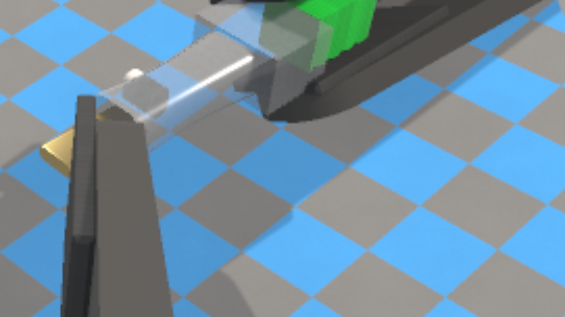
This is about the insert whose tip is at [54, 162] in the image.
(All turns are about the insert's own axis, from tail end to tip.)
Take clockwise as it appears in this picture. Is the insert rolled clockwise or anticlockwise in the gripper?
Clockwise
